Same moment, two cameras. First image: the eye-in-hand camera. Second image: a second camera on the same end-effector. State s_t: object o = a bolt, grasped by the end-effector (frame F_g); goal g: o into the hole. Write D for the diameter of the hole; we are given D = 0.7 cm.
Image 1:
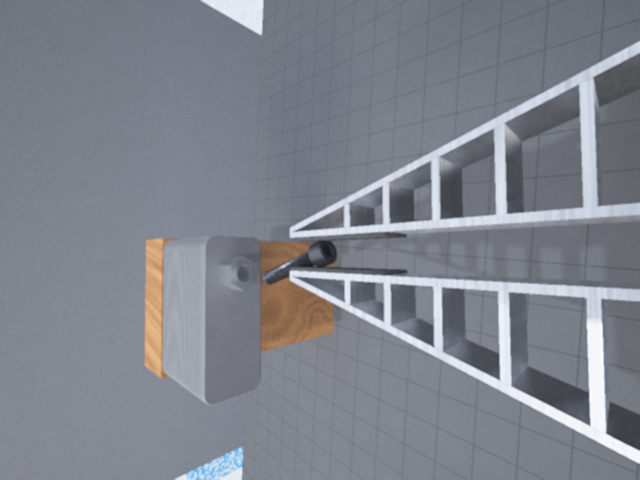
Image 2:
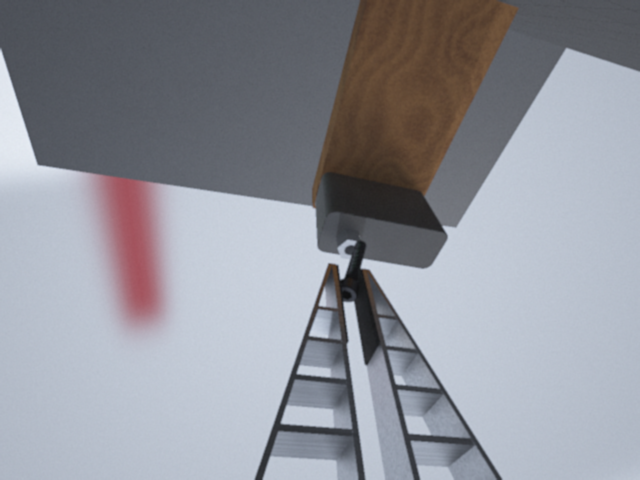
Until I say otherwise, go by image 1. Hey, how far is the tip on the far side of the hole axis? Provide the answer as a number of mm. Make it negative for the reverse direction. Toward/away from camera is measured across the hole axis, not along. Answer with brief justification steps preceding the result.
Image 1: tip at [268, 278], hole at [244, 273]
Image 2: tip at [360, 245], hole at [350, 250]
Let g be the gap along the axis, d the offset away from image 1's camera, and s the offset downward in image 1
s ≈ 1.1 mm
In image 1 it looks 10.1 mm out along the axis: 0.52 g + 0.85 d - 0.01 s = 10.1
In image 2 it looks -1.7 mm out along the axis: 0.64 g - 0.65 d + 0.41 s = -1.7
Solving: g = 5.4 mm, d = 8.6 mm
Answer: 8.6

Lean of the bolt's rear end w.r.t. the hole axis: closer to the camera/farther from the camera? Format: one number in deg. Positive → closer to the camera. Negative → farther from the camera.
3

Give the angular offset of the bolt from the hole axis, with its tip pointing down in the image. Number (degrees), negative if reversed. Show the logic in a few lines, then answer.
Tip at [268, 278]
30 mm back along its center line: [314, 257]
If it were straight, that would be at [318, 282]
The difference has a component of 25.1 px up in the image
At about 2.79 px/mm, that's 25.1 / 2.79 = 9.0 mm
Its rear end leans asin(9.0 / 30) = 17° that way, so its tip points down in the image
Answer: 17

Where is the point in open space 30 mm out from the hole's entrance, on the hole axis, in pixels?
[290, 277]

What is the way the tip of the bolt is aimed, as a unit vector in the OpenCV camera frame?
[-0.66, 0.33, 0.68]

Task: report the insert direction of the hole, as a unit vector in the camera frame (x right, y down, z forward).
[-0.70, 0.03, 0.72]

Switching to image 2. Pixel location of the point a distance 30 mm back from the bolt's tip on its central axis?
[349, 283]

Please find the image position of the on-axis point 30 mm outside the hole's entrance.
[358, 291]

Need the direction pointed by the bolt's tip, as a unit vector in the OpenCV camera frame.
[0.27, -0.54, 0.80]

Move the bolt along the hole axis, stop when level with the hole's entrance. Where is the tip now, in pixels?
[359, 238]

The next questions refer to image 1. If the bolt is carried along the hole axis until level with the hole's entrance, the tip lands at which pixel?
[261, 277]

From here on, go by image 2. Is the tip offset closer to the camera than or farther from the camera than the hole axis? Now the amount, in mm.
closer, 6.5 mm

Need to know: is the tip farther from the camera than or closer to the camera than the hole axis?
closer

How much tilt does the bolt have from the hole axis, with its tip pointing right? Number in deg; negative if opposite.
16

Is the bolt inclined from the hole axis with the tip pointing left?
no
